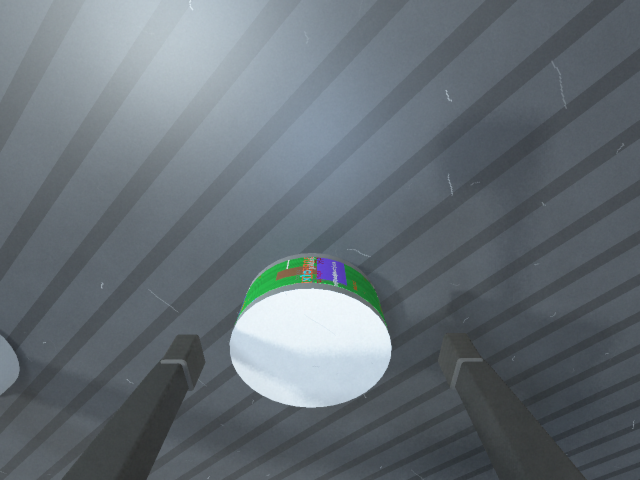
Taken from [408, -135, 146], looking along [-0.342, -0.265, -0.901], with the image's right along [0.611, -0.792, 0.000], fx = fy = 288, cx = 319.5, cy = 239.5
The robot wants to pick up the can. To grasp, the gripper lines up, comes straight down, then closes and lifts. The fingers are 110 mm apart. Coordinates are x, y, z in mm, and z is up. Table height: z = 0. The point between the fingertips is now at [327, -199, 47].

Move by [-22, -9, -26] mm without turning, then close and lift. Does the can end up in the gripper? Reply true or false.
true

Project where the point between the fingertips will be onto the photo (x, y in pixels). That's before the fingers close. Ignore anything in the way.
[311, 343]

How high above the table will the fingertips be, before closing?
21 mm

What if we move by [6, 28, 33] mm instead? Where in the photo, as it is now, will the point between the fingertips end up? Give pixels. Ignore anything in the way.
[264, 377]

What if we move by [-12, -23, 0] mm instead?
[342, 382]
